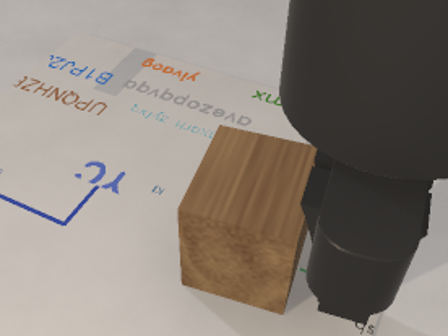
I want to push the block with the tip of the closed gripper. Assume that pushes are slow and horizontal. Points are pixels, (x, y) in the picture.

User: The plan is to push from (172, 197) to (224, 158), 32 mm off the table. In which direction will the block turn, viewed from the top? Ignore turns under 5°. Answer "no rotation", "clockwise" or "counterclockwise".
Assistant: clockwise
